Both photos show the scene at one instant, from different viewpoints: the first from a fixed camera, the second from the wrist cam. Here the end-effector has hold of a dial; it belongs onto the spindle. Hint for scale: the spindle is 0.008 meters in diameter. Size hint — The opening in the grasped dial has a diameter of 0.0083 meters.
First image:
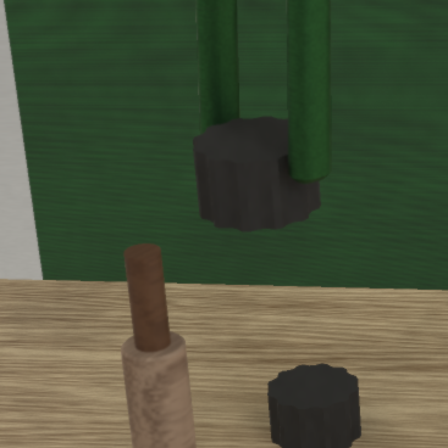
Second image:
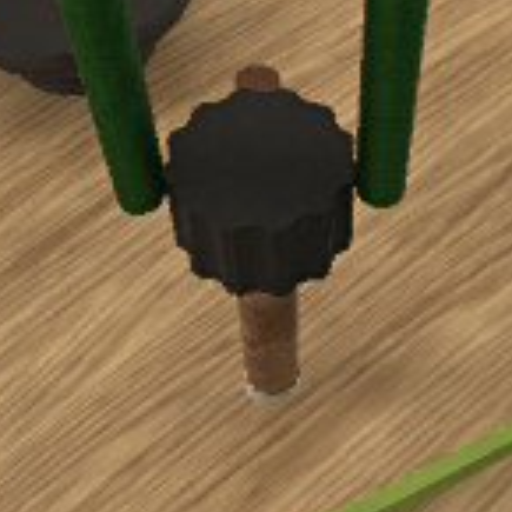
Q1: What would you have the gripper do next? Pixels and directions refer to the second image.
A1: Shift the dial 32.5 mm away from the camera. Then push it straight on.
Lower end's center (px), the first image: (259, 205)
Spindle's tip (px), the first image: (142, 251)
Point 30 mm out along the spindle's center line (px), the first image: (127, 121)
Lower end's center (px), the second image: (264, 224)
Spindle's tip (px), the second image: (257, 80)
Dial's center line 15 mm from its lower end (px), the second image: (259, 161)
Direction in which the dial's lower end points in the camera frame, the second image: [0.01, 0.40, 0.91]
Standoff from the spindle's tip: 0.4 mm
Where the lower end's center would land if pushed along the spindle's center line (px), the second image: (264, 225)
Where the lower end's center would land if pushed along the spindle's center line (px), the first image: (259, 207)
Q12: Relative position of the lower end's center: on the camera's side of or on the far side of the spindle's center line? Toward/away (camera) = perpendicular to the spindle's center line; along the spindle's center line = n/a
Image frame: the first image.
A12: Far side
